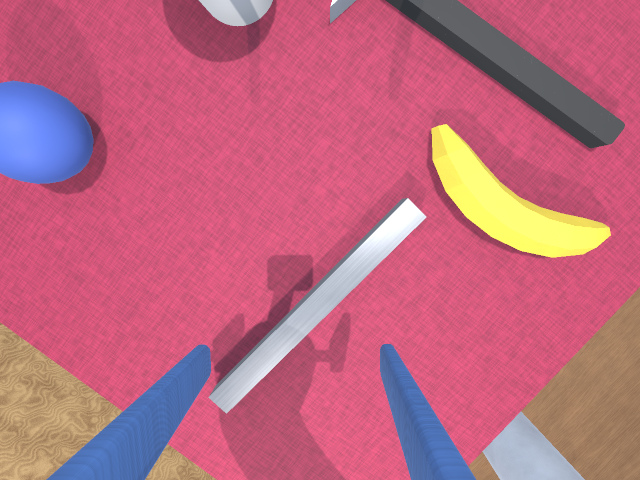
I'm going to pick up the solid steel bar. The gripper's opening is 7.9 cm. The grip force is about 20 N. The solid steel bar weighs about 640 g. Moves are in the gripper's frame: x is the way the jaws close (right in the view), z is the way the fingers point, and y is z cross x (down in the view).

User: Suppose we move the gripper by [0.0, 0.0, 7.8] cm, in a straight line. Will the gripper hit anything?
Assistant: No.
